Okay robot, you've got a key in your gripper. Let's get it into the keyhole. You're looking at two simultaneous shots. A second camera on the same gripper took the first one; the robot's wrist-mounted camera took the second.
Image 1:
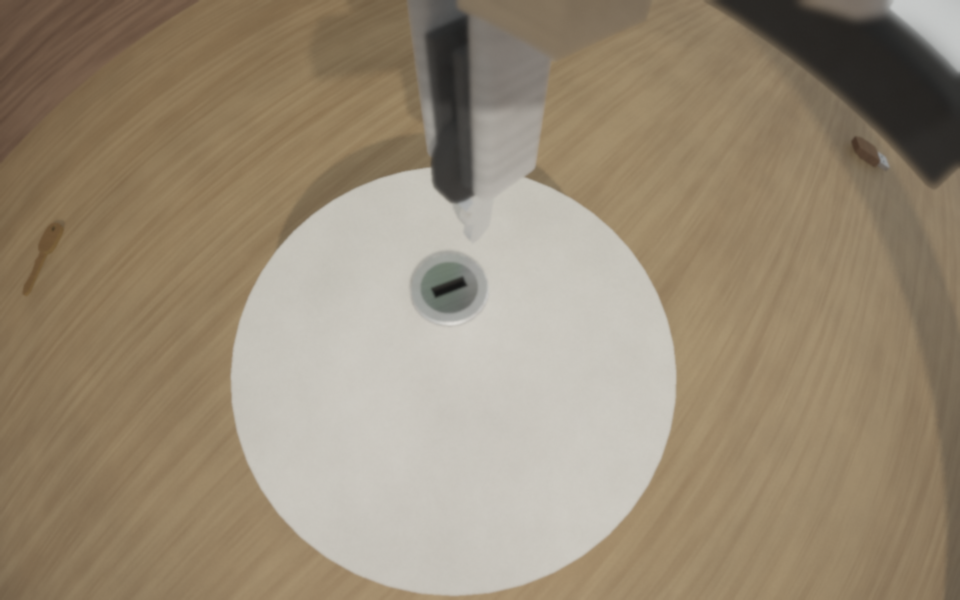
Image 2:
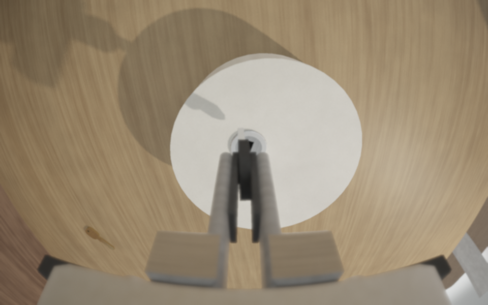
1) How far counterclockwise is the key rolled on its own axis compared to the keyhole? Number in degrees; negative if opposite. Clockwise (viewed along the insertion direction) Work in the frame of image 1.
+18

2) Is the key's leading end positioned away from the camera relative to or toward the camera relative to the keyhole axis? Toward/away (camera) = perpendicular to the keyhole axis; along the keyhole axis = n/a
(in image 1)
away

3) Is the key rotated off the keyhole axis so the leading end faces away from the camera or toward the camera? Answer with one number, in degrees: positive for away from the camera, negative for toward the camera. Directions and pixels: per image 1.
+2

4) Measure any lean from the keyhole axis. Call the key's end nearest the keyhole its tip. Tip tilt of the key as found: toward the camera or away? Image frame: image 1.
As found, the tip is tilted 2° away from the camera.
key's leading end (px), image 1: (472, 237)
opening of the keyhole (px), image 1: (449, 287)
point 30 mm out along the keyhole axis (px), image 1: (445, 215)
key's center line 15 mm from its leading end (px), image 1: (475, 202)
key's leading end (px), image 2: (240, 133)
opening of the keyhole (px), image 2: (248, 148)
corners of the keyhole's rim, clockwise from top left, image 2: (248, 140), (254, 142), (248, 155), (243, 154)
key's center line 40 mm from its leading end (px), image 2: (245, 183)
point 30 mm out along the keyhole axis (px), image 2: (250, 181)
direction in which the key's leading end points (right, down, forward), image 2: [-0.05, -0.51, 0.86]
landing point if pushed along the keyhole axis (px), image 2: (240, 128)
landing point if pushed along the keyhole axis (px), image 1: (472, 249)

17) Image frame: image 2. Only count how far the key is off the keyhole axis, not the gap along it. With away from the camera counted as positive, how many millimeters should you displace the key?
12 mm

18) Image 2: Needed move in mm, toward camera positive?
-12 mm
